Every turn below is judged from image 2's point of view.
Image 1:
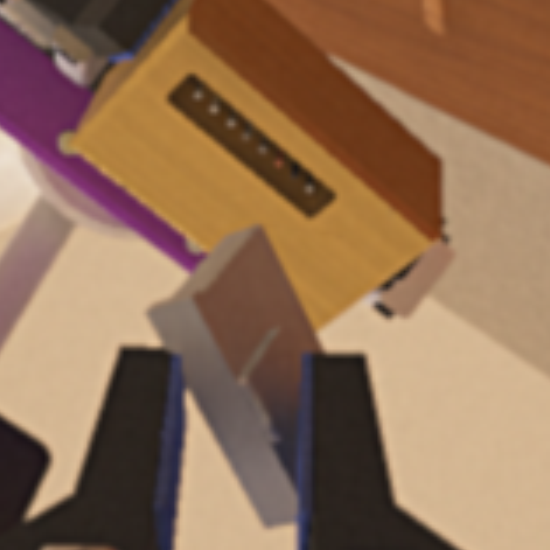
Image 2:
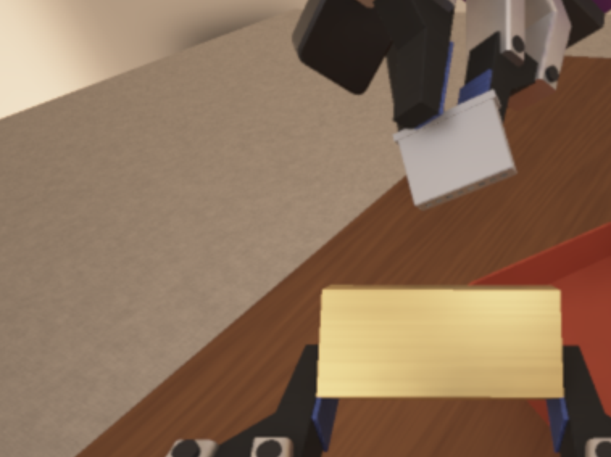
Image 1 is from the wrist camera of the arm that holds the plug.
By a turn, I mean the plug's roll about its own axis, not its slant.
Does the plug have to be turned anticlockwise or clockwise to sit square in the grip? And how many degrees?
anticlockwise, 29 degrees

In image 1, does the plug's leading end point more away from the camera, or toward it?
away
